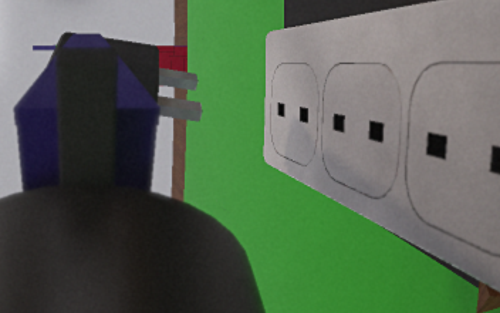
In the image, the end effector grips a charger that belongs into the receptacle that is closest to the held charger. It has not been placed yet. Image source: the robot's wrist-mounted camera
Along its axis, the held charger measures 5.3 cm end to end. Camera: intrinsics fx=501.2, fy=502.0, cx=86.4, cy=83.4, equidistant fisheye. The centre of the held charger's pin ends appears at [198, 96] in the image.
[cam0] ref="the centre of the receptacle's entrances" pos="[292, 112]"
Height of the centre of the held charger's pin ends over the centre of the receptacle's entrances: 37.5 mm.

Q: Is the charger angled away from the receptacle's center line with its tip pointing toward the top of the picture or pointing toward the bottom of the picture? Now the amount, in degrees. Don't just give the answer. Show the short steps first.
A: Tip at [198, 96]
10 mm back along its center line: [171, 92]
If it were straight, that would be at [171, 96]
The difference has a component of 4.4 px toward the top of the picture
At about 2.83 px/mm, that's 4.4 / 2.83 = 1.6 mm
Its back end leans asin(1.6 / 10) = 9° that way, so its tip points toward the bottom of the picture
Answer: 9° down
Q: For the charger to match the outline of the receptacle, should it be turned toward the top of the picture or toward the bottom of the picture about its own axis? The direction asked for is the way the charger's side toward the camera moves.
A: up
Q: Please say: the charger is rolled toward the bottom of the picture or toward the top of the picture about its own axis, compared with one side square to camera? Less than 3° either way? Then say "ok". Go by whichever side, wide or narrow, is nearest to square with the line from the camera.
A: down
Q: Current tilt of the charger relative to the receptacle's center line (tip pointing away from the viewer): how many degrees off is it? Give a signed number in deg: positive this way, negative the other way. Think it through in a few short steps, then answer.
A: If it were straight, the charger would be seen about 77° from end-on
It's seen about 81° from end-on
Its back end leans 81 - 77 = 4° away from the viewer, so its tip points toward the viewer
Answer: -4
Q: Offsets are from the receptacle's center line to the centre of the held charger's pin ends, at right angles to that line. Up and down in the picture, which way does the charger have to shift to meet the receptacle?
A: Down
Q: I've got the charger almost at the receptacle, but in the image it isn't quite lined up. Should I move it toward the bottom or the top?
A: bottom
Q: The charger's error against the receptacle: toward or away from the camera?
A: Toward
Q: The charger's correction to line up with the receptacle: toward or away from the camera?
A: Away
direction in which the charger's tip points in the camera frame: [0.99, 0.15, -0.06]
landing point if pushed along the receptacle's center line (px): [295, 95]
